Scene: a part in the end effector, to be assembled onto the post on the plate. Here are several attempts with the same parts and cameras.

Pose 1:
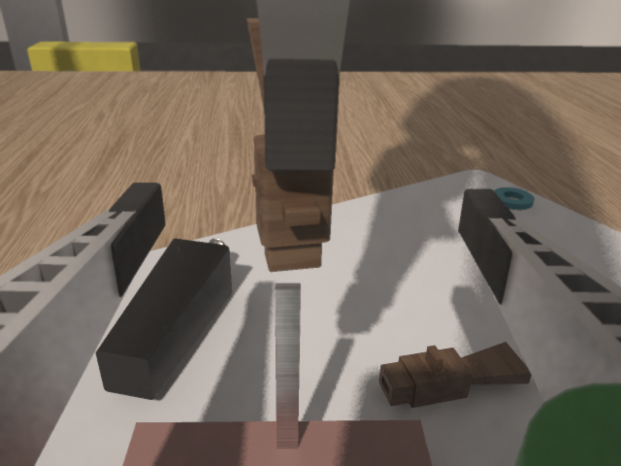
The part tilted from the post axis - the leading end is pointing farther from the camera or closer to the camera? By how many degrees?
0°
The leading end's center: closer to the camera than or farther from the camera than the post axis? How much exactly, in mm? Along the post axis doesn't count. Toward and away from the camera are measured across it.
2 mm farther
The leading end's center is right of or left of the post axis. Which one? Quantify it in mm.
1 mm right

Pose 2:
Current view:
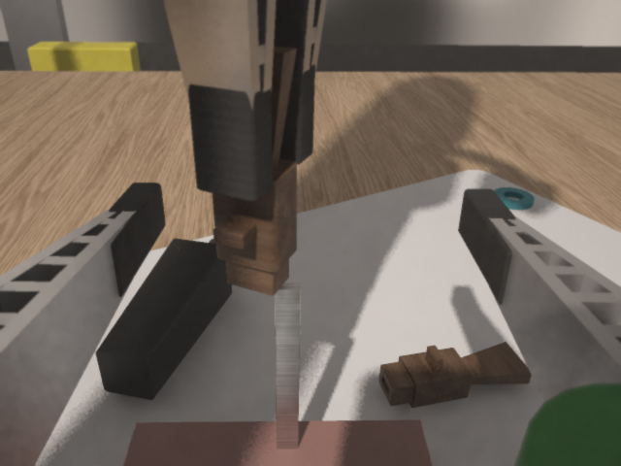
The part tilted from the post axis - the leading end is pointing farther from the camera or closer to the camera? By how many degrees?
0°
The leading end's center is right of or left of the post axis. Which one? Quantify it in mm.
7 mm left

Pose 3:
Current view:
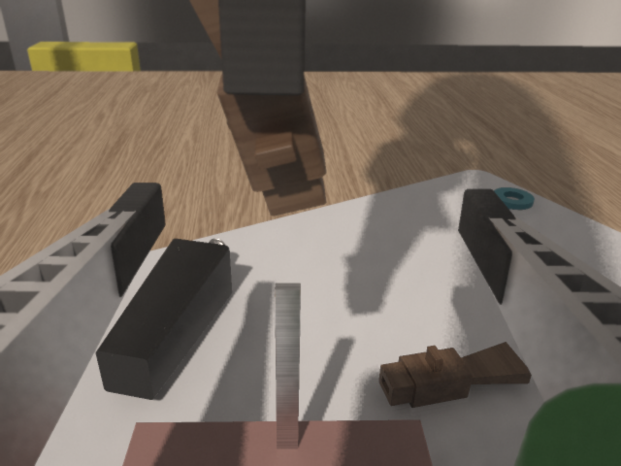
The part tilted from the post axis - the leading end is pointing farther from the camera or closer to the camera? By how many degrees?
8° farther
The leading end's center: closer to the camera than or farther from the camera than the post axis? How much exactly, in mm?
0 mm
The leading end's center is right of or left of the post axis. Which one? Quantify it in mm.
2 mm right

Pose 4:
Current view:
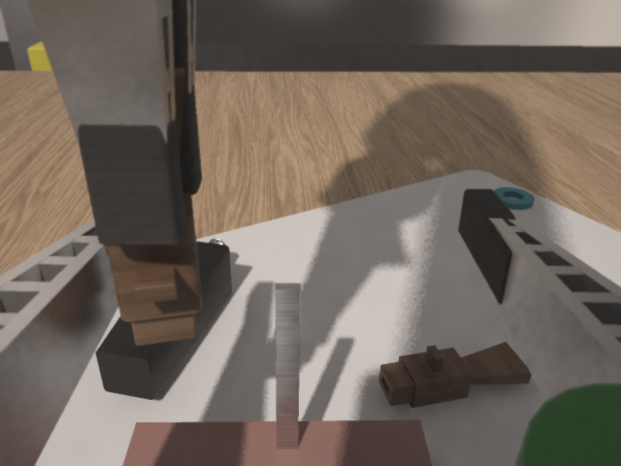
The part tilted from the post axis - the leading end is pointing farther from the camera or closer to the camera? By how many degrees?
0°
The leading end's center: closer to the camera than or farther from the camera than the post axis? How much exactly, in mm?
13 mm closer
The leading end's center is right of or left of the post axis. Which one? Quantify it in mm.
29 mm left
